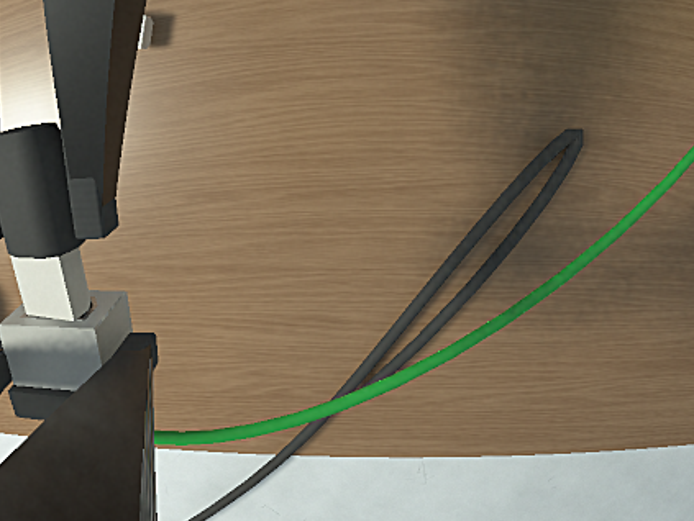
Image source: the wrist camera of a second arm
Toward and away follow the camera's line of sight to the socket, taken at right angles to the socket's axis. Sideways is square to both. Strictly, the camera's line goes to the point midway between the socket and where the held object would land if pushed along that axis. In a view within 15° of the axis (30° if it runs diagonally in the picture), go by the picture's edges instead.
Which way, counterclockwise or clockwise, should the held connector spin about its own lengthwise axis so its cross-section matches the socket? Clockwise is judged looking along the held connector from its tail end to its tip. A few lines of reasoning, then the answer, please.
Across its tip, its midline runs from x=49, y=318 to x=74, y=299
Matched to the socket, that would run from x=53, y=318 to x=70, y=299
So it's rolled about 13° clockwise
Answer: Counterclockwise

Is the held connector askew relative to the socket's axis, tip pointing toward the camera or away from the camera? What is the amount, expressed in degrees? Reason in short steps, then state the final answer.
If it were straight, the held connector would be seen about 67° from end-on
It's seen about 66° from end-on
Its tail end leans 67 - 66 = 1° toward the camera, so its tip points away from the camera
Answer: 1 deg away

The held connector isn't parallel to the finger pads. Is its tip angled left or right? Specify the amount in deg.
2 deg right

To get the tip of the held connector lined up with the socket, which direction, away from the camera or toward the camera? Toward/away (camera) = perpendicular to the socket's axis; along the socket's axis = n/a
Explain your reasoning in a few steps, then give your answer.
Tip at x=62, y=308, socket at x=62, y=307
Gap along the axis ≈ 0.6 mm
Pushed straight in, it lands at x=62, y=310
Its miss has a component of 3.7 px toward the camera
Scale that way ≈ 1.6 px/mm
Offset = 3.7 / 1.6 = 2.3 mm
Answer: Away

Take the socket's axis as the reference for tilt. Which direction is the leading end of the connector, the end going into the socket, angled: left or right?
right

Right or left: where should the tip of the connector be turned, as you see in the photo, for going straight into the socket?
left
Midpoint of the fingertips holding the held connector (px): x=43, y=234
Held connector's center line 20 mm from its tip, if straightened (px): x=48, y=232
